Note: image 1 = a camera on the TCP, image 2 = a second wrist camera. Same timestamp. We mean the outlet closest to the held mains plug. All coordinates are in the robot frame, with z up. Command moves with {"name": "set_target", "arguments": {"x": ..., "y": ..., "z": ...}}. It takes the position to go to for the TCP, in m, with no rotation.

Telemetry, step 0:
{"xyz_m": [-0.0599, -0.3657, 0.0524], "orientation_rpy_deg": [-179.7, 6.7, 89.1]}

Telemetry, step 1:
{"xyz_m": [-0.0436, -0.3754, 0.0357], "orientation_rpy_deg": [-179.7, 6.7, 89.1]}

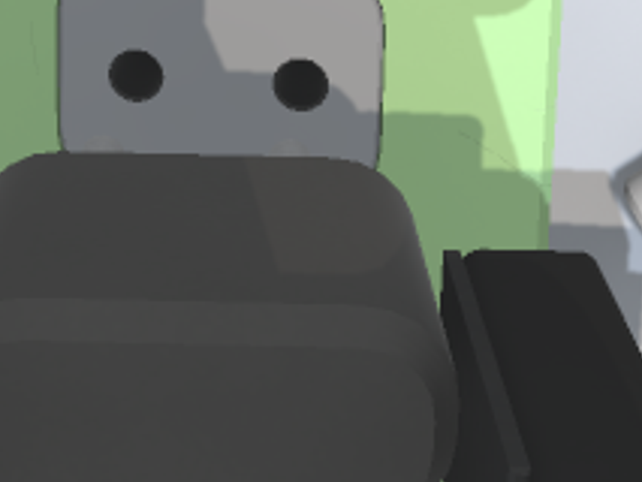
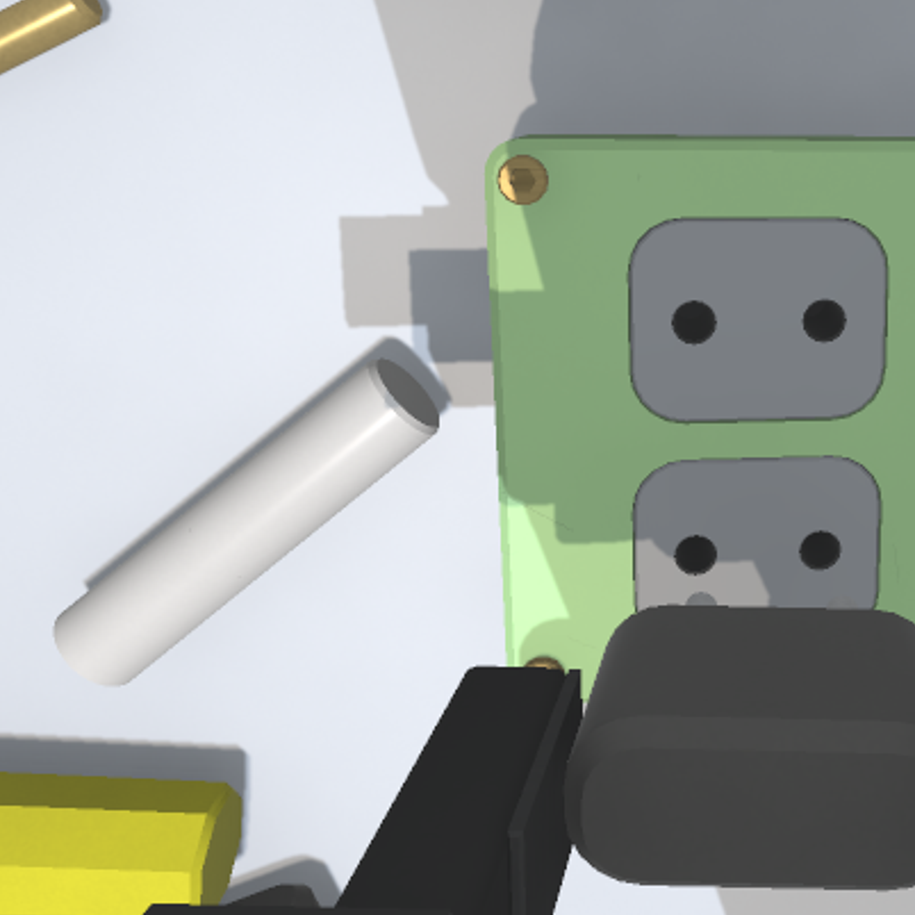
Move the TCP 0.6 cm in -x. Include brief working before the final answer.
Now at [-0.0436, -0.3754, 0.0357]
Move by [-0.0060, 0.0000, 0.0000]
x: -0.0436 - 0.0060 = -0.0496
y: -0.3754 + 0.0000 = -0.3754
z: 0.0357 + 0.0000 = 0.0357
So: {"name": "set_target", "arguments": {"x": -0.0496, "y": -0.3754, "z": 0.0357}}
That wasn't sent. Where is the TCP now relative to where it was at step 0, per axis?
[0.0163, -0.0097, -0.0167]
